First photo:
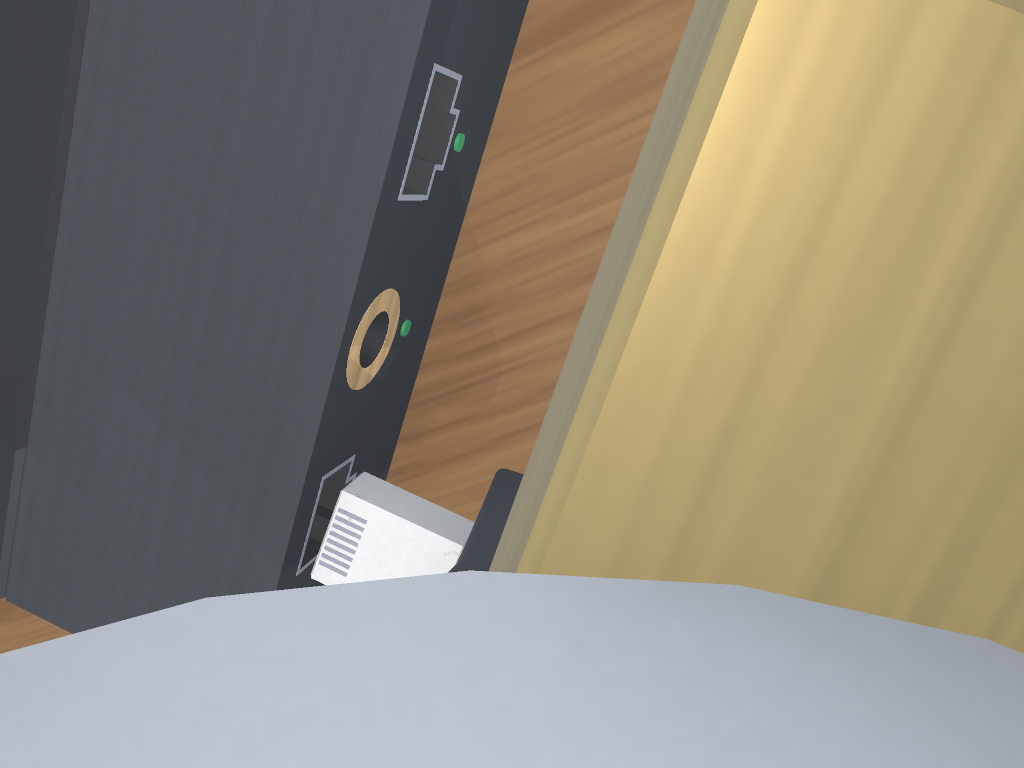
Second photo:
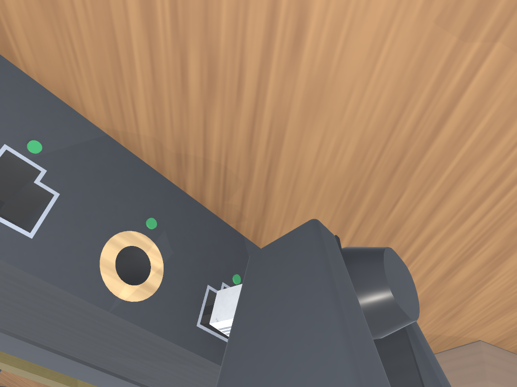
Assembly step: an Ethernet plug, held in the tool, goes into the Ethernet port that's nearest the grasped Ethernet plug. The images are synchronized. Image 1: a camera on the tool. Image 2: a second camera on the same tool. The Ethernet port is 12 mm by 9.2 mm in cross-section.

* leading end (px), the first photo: (336, 522)
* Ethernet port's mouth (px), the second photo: (227, 318)
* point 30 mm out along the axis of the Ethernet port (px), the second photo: (366, 291)
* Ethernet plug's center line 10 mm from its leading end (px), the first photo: (414, 559)
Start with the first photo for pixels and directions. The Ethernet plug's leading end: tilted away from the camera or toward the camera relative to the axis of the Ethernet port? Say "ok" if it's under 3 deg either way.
toward
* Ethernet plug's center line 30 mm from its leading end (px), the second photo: (382, 287)
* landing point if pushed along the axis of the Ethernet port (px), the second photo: (226, 322)
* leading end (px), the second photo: (232, 321)
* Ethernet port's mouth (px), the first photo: (326, 514)
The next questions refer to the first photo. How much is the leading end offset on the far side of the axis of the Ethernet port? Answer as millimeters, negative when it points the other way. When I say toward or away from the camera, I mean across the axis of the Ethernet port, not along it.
-0.6
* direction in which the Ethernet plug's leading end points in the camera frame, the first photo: [-0.91, -0.40, 0.09]
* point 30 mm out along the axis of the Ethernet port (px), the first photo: (564, 620)
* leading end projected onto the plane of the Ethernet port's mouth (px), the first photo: (323, 516)
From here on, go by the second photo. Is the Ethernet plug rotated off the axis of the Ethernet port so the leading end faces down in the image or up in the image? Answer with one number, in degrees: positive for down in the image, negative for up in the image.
1.2
